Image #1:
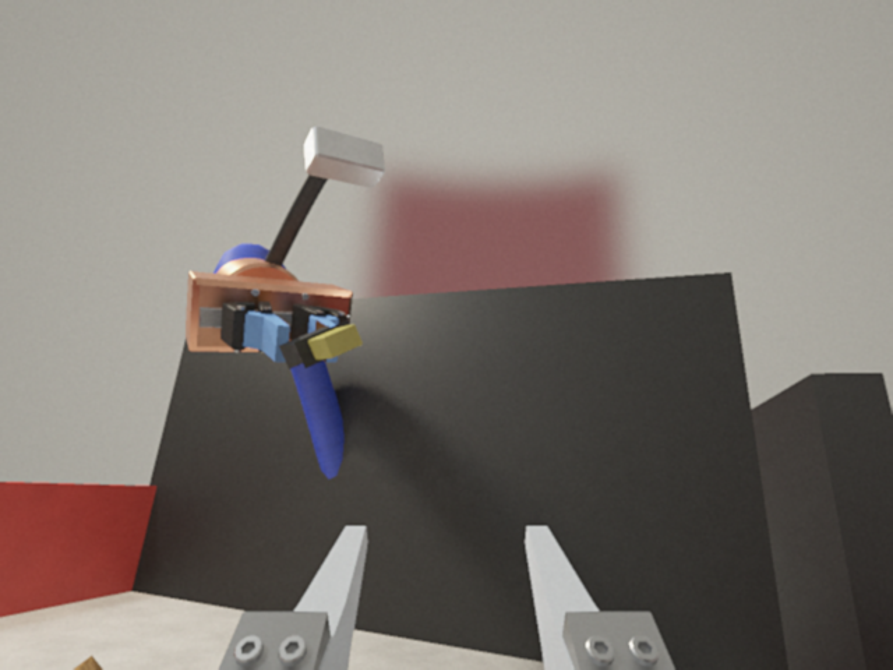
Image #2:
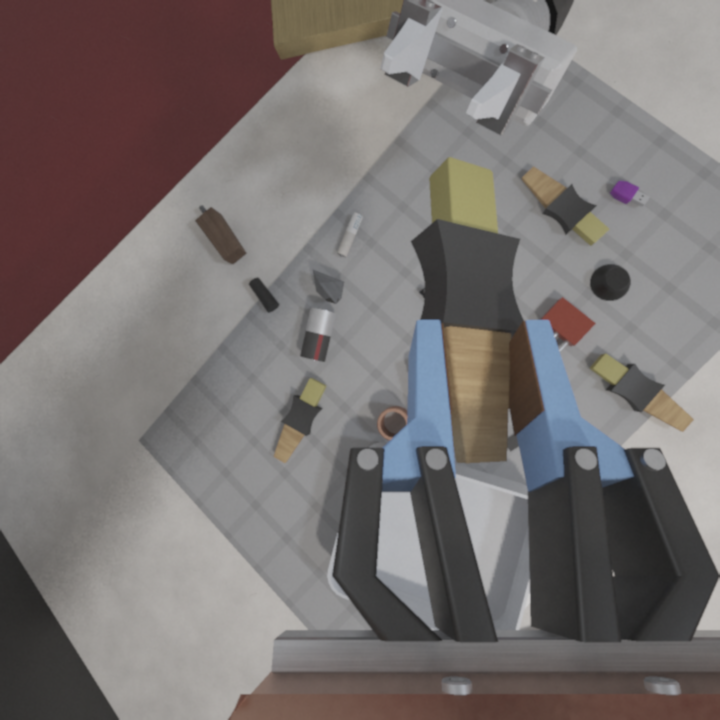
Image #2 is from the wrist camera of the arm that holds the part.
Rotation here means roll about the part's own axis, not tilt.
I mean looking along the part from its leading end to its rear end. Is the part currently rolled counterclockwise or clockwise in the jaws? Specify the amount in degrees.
Counterclockwise, 24°
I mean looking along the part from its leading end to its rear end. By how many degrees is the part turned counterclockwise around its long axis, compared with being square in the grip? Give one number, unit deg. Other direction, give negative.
24
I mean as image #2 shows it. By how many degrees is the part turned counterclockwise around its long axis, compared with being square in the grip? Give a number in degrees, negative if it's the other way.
-24
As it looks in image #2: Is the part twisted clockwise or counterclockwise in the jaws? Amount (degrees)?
Clockwise, 24°
